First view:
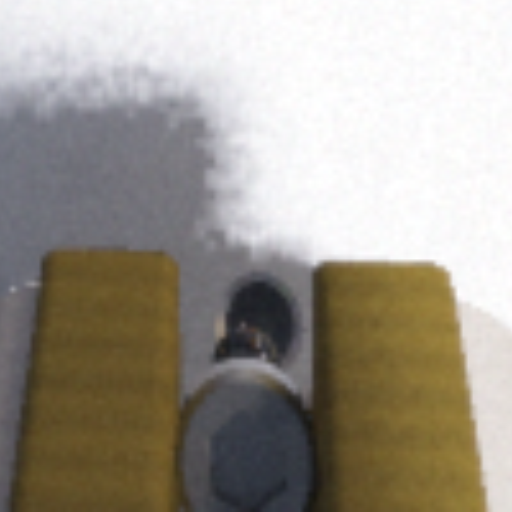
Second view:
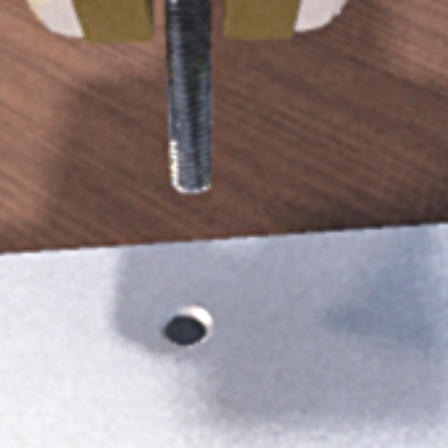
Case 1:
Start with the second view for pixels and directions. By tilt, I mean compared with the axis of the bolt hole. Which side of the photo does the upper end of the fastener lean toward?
The left.

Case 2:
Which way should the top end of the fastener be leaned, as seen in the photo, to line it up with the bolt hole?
Right

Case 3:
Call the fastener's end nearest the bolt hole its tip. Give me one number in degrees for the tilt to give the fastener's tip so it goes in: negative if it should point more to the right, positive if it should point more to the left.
+2°
